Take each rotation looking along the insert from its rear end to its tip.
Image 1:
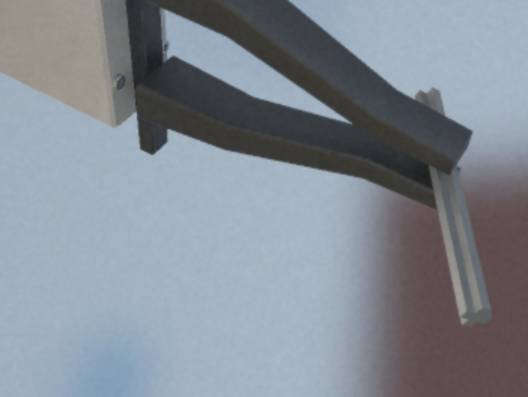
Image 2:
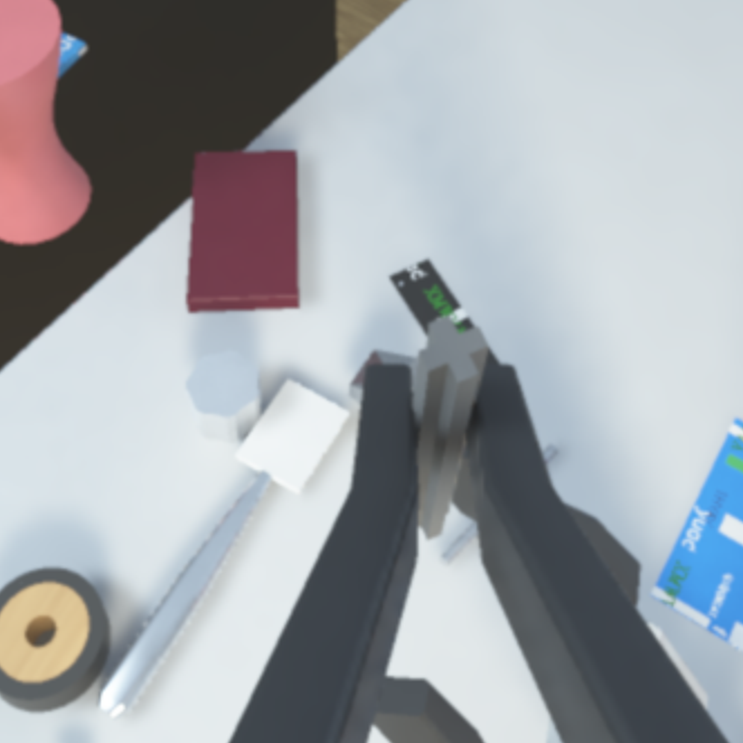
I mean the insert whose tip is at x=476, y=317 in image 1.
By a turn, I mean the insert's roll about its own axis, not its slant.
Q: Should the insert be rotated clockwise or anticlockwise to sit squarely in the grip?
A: clockwise

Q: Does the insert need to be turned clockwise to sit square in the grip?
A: yes
